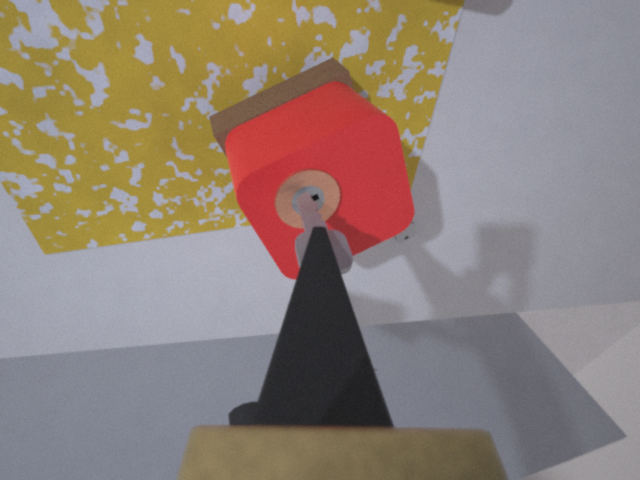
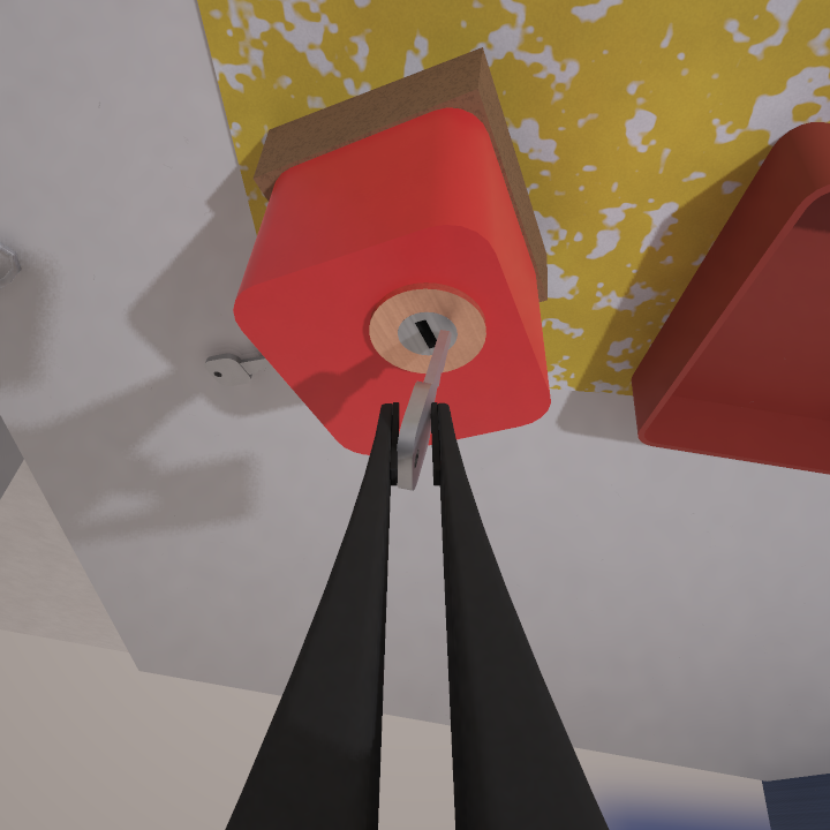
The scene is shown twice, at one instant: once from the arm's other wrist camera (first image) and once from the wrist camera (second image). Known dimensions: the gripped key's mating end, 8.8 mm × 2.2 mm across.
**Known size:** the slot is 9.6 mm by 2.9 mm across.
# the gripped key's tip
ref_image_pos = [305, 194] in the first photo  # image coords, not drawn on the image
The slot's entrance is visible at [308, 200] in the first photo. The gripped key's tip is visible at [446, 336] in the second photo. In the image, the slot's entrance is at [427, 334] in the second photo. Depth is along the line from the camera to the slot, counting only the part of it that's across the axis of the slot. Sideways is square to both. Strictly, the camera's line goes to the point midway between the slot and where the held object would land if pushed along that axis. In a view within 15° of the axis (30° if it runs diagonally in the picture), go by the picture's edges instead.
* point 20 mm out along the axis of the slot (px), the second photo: [424, 396]
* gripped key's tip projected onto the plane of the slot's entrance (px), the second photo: [446, 329]
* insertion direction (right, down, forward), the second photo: [0.04, -0.78, 0.63]

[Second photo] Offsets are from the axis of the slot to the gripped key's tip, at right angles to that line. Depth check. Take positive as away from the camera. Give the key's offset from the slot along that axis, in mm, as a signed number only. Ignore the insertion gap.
-1.9

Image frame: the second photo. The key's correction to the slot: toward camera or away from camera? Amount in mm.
Away from camera, 1.9 mm.

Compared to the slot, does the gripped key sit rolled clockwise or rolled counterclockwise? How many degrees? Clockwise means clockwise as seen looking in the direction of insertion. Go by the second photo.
clockwise, 23°
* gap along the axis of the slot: 2.4 mm
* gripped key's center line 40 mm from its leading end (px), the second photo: [406, 466]
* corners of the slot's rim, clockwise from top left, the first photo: [297, 203], [317, 193], [319, 198], [299, 208]
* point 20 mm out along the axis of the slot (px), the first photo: [321, 226]
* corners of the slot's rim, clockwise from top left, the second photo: [414, 322], [425, 319], [440, 345], [429, 348]
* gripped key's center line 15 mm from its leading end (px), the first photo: [313, 219]

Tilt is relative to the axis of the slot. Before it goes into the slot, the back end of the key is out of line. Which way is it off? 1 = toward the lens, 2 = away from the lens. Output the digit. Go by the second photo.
1

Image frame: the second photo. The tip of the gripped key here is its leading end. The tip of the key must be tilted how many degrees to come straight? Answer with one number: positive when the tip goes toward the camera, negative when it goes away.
+3°
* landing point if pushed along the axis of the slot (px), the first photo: [304, 191]

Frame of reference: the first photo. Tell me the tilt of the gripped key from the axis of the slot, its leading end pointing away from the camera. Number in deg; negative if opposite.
-9

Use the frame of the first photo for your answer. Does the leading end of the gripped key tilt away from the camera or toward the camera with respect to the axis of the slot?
toward
